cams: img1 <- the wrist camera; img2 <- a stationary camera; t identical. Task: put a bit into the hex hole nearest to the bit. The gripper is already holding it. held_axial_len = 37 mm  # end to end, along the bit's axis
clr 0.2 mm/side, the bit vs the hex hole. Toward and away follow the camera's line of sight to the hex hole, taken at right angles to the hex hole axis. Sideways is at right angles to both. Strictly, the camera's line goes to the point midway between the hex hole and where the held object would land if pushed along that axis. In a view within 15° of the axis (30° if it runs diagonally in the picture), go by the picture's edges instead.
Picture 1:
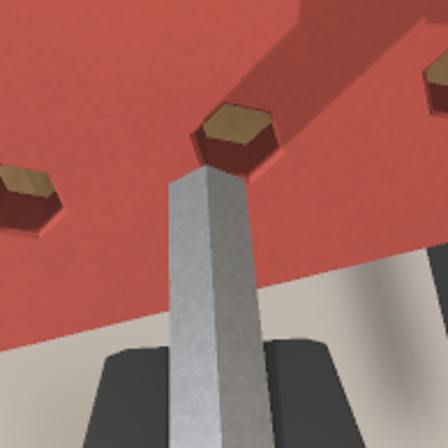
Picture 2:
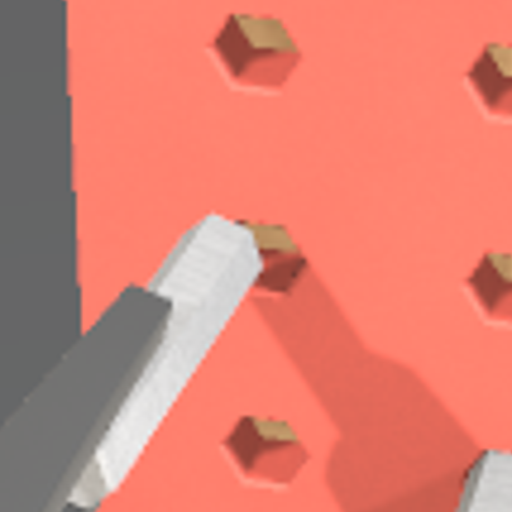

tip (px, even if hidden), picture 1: (207, 195)
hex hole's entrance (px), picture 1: (237, 144)
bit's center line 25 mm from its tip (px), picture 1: (219, 403)
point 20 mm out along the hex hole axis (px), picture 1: (246, 265)
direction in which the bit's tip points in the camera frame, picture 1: [-0.06, -0.62, 0.78]
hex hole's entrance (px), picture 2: (260, 259)
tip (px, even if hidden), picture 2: (225, 247)
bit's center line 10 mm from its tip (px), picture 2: (186, 304)
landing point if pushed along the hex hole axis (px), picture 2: (236, 223)
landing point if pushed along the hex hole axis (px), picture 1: (207, 173)
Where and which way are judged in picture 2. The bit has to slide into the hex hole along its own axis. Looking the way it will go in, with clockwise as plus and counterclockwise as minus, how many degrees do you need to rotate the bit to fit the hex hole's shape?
-14°
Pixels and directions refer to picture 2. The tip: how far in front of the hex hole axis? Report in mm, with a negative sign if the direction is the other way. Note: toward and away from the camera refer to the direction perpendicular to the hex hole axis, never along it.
2.8
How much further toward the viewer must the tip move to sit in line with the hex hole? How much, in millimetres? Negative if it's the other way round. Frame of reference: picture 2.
-2.8
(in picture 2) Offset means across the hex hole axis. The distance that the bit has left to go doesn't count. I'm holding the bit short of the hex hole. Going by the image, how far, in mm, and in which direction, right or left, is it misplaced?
3.6 mm, left
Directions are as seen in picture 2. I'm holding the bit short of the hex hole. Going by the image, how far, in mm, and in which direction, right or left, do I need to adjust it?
3.6 mm, right
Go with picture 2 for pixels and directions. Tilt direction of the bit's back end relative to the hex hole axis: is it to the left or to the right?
left
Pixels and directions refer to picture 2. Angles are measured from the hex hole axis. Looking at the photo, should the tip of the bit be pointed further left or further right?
It should be pointed further left.
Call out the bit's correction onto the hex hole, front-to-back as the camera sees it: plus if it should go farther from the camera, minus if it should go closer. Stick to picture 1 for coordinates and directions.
-3.3 mm
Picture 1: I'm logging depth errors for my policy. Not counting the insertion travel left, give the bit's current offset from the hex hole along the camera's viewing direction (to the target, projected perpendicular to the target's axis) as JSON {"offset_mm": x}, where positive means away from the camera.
{"offset_mm": 3.3}
